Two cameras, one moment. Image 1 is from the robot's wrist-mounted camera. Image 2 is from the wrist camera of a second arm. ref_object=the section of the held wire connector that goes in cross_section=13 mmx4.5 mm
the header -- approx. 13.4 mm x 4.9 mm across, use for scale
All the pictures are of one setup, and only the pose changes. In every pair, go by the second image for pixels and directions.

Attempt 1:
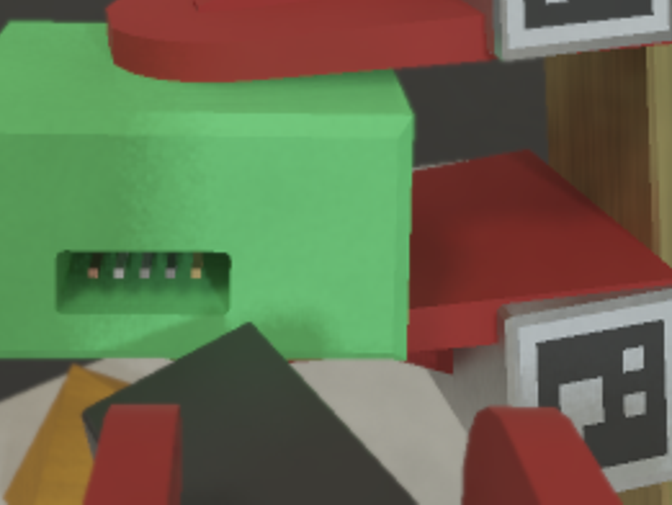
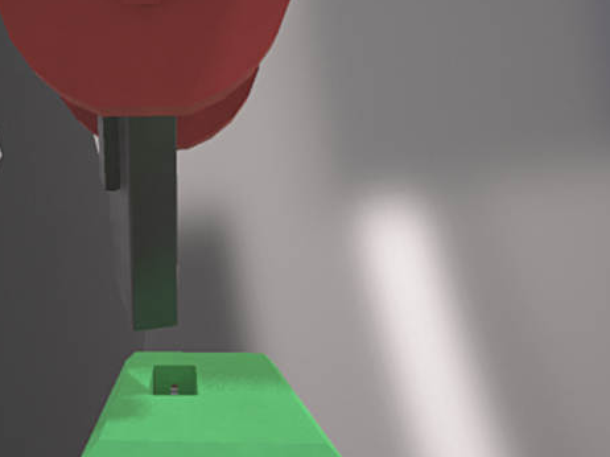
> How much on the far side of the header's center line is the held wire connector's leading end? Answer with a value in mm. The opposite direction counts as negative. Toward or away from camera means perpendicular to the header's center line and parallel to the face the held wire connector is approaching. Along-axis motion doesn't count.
-3
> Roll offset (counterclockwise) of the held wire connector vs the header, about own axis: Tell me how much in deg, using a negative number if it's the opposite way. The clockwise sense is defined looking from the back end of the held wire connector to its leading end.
15
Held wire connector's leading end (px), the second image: x=142, y=295
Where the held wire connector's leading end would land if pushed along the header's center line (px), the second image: x=142, y=385

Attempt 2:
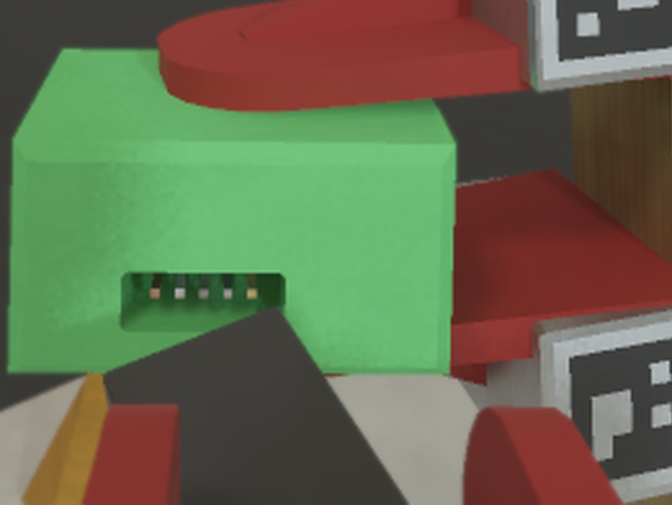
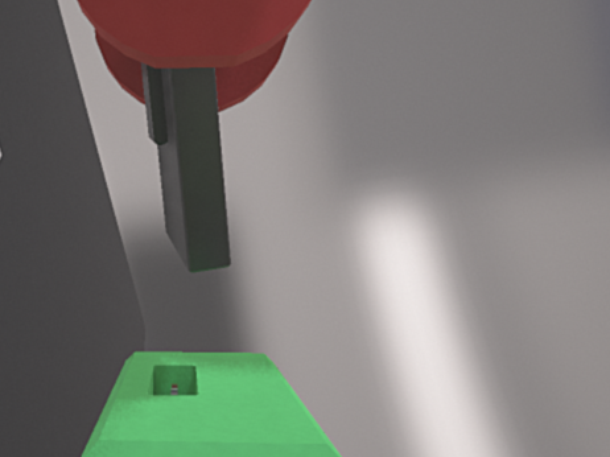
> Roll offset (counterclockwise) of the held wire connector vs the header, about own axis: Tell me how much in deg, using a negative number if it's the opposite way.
11
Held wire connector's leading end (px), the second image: x=195, y=248
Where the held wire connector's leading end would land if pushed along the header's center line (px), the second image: x=198, y=378

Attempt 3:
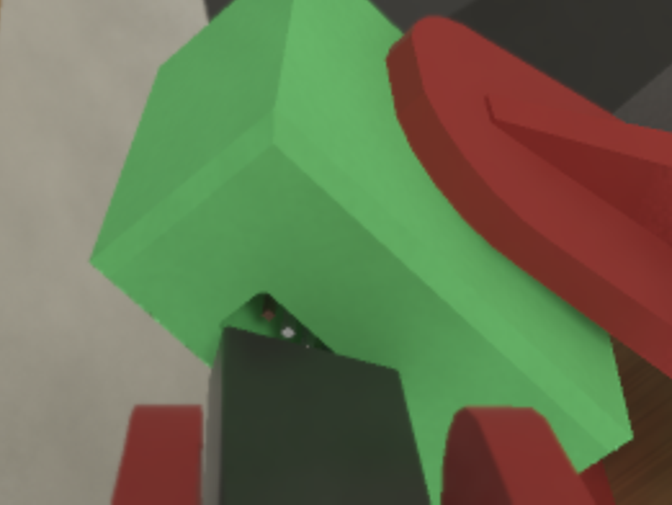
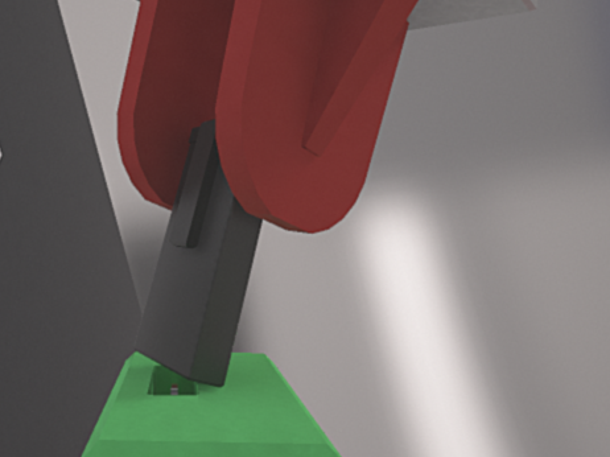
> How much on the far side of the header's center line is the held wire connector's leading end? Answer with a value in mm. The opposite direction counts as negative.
0
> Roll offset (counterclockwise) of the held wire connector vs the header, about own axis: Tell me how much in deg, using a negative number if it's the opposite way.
29
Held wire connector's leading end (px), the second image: x=174, y=368
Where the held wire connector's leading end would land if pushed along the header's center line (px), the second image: x=174, y=378

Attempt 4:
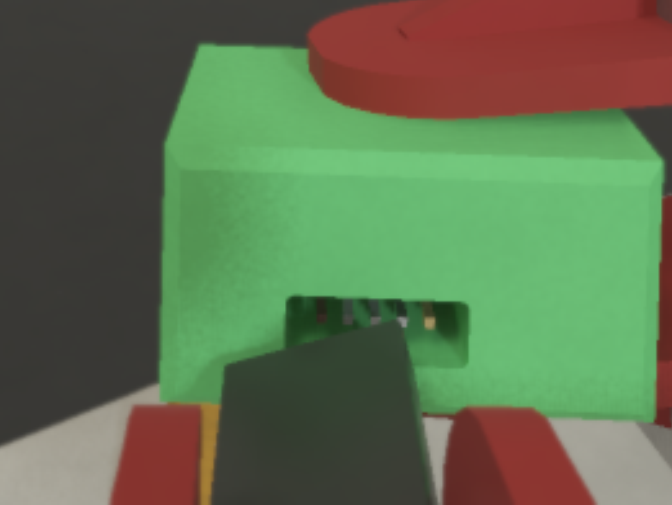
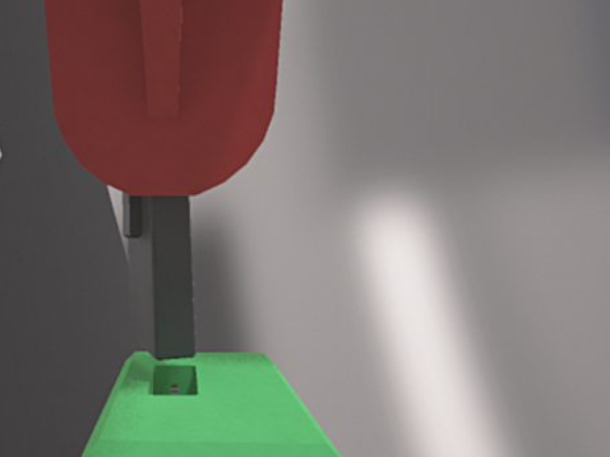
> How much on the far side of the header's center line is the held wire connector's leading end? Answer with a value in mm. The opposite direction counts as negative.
4
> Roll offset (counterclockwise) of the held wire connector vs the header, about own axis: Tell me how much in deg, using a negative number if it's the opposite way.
17
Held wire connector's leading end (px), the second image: x=160, y=347
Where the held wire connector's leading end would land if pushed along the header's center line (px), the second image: x=160, y=369

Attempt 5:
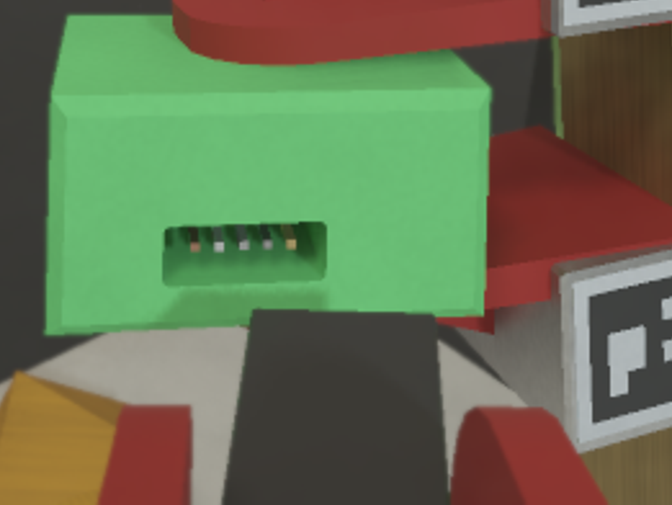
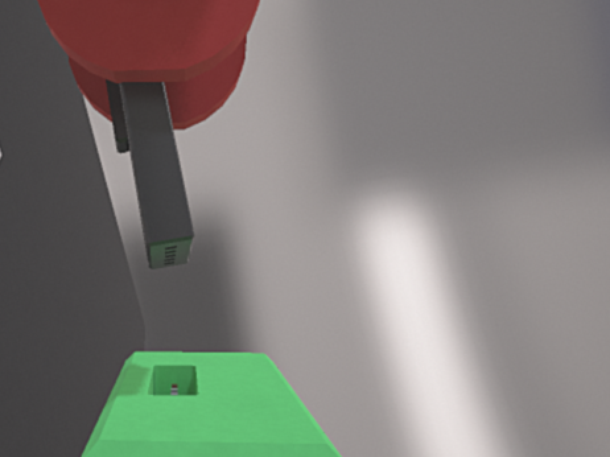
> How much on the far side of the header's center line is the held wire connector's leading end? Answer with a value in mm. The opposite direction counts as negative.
-6
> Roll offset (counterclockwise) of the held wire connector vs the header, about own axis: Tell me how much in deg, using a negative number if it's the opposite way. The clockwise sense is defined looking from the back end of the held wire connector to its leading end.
3
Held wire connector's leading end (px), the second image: x=170, y=255
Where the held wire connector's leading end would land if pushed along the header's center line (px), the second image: x=171, y=392
